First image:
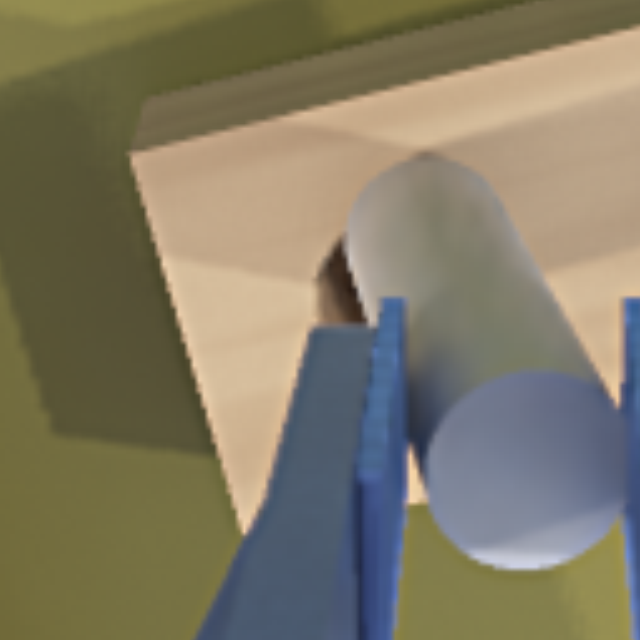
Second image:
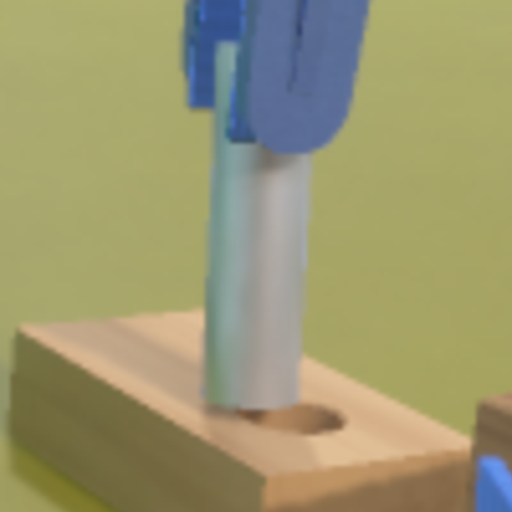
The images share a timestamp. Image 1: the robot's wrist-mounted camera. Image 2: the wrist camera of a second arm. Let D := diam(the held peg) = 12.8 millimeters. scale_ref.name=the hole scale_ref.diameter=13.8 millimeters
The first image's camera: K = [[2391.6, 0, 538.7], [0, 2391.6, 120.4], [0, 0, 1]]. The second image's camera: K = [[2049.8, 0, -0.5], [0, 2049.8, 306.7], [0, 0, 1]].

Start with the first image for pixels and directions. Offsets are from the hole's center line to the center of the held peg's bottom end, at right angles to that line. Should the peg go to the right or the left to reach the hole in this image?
The left
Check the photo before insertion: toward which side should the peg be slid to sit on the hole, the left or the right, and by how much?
The left, 2.0 mm
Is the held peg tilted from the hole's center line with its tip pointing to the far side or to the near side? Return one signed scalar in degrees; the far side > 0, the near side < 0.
0.4
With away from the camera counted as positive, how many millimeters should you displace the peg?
5.5 mm
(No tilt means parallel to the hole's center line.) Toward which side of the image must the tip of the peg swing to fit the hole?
Right
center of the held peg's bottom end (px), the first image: (426, 236)
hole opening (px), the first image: (406, 296)
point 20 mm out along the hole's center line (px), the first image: (414, 393)
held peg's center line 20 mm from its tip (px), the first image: (465, 322)
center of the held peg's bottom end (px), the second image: (249, 397)
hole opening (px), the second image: (292, 415)
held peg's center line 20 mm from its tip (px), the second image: (257, 247)
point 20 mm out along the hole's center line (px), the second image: (308, 268)
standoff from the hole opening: 2.0 mm
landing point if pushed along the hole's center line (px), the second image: (247, 412)
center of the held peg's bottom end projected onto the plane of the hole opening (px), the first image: (425, 228)
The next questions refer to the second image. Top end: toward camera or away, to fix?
toward
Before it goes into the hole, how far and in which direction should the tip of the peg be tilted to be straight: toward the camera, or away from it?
4.9° away from the camera
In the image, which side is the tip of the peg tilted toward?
Right
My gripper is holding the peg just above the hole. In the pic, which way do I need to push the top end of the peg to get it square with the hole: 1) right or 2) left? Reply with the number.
1
